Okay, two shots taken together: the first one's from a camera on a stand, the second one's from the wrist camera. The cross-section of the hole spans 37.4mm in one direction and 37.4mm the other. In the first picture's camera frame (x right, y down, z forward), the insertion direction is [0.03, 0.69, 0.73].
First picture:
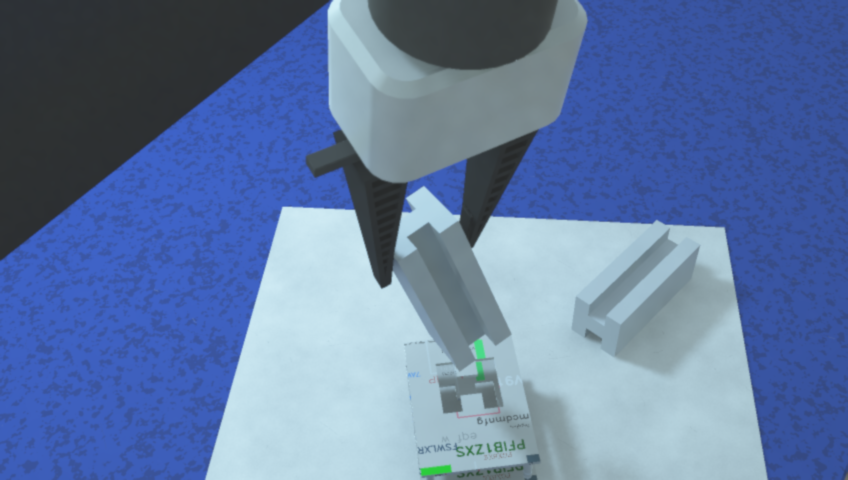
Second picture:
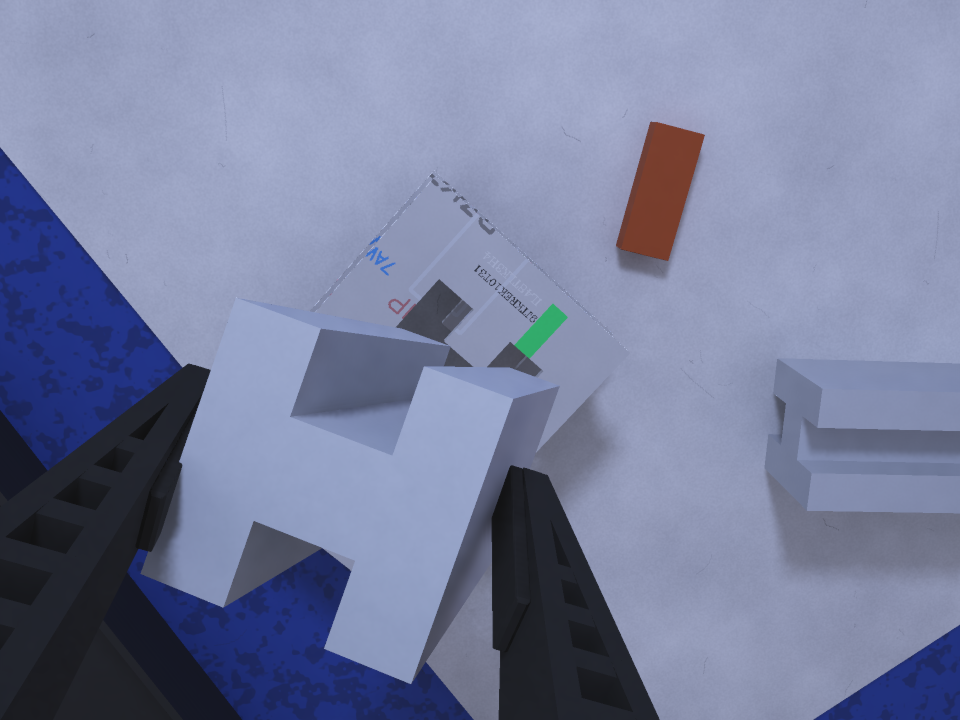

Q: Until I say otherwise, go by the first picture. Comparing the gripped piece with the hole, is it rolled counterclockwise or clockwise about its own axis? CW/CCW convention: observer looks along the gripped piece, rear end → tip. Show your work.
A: Across its tip, its midline runs from [443, 352] to [495, 316]
Matched to the hole, that would run from [440, 343] to [499, 324]
So it's rolled about 23° counterclockwise
Final answer: counterclockwise
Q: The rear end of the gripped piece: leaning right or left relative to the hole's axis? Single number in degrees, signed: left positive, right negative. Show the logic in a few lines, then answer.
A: Tip at [469, 334]
50 mm back along its center line: [441, 280]
If it were straight, that would be at [470, 277]
The difference has a component of 28.7 px left
At about 1.84 px/mm, that's 28.7 / 1.84 = 15.6 mm
Its rear end leans asin(15.6 / 50) = 18° that way, so its tip points right
Final answer: 18
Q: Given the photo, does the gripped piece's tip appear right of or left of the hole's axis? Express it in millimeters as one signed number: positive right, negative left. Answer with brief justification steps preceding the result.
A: Tip at [469, 334], hole at [469, 384]
Gap along the axis ≈ 51.0 mm
Pushed straight in, it lands at [469, 384]
Its miss has a component of 0.0 px right
Scale that way ≈ 1.61 px/mm
Offset = 0.0 / 1.61 = 0.0 mm
Final answer: 0.0
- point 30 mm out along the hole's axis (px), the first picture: [469, 355]
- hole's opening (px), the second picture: [444, 377]
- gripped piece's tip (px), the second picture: [451, 436]
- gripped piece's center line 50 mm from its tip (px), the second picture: [403, 455]
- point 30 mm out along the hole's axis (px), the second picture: [448, 409]
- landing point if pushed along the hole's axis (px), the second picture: [444, 377]
